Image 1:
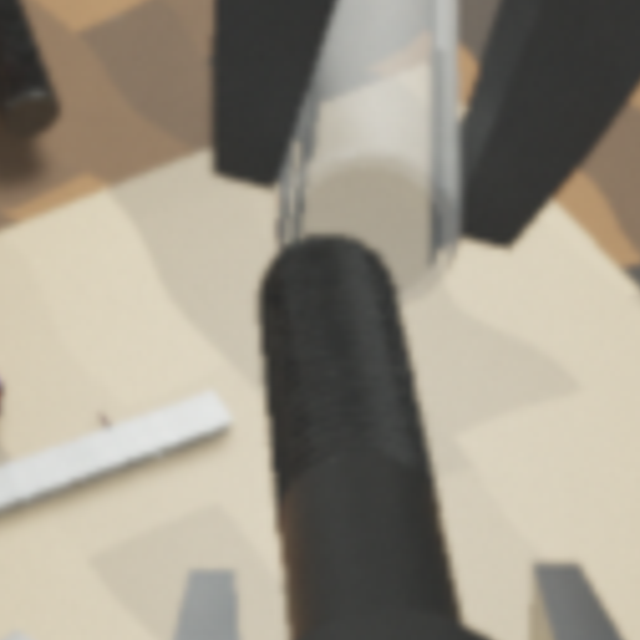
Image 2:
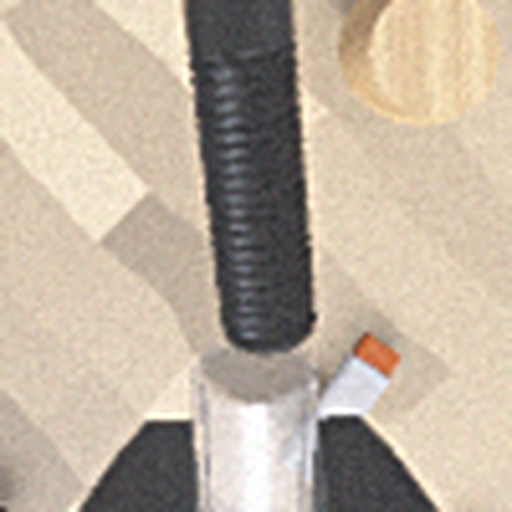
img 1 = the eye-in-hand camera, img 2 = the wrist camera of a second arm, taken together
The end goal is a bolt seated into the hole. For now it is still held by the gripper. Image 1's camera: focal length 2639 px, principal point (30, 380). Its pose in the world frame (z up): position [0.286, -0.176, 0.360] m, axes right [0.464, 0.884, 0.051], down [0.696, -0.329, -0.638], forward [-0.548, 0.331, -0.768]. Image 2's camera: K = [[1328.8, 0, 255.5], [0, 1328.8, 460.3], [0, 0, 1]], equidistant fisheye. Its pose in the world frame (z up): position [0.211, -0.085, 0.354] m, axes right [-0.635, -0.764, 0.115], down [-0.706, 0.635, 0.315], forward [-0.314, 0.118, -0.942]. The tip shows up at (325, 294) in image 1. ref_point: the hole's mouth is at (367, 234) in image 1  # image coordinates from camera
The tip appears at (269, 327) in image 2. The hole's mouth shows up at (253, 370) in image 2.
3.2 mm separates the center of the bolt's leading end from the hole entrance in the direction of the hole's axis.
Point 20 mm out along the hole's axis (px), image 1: (361, 354)
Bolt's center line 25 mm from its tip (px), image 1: (345, 429)
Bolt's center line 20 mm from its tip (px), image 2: (255, 189)
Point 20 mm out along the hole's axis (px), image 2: (250, 223)
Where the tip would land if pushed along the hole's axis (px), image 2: (269, 348)
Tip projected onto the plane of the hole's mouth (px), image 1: (327, 276)

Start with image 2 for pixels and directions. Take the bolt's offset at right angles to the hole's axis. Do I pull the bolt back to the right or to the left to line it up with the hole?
left

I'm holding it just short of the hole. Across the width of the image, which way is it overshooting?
To the right.

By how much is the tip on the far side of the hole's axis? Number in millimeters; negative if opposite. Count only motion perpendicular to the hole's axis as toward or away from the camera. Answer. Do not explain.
4.8

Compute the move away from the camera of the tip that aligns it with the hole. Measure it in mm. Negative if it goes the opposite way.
-4.8

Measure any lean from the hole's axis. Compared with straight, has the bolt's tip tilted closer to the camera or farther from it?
Farther from the camera.

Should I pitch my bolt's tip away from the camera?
No.

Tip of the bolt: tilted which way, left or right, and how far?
4° to the right

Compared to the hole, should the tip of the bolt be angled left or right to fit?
Left.

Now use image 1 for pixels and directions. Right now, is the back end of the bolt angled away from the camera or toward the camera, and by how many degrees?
Toward the camera, 5 degrees

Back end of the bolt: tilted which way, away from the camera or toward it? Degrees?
Toward the camera, 5°
